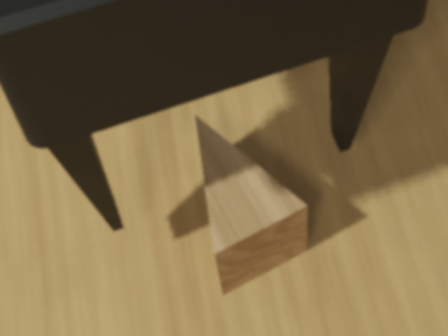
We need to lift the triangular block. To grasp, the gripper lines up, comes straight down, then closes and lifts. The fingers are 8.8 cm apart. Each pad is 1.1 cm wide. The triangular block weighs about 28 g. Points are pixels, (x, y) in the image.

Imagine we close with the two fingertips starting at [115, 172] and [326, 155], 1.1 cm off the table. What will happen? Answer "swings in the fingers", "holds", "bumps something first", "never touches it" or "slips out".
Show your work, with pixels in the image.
Way in: clear.
The fingers overlap it by 3.1 cm from their tips.
Width at the pads: 1.2 cm
Once gripped, the pads press on it about 20° from head-on.
Weight: about 28 g
Center of mass: [241, 212], 3.0 cm horizontally from the middle of where it's gripped
The pads can hold that.
Answer: holds
